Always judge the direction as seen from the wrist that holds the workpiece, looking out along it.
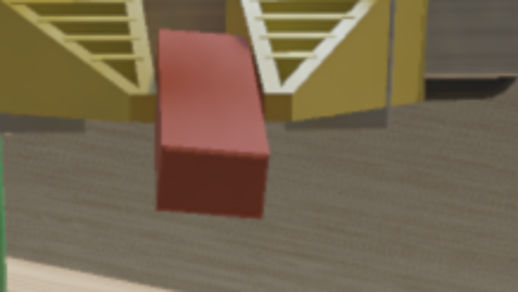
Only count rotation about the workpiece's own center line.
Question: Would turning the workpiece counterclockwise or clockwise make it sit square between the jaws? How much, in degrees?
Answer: clockwise, 4°
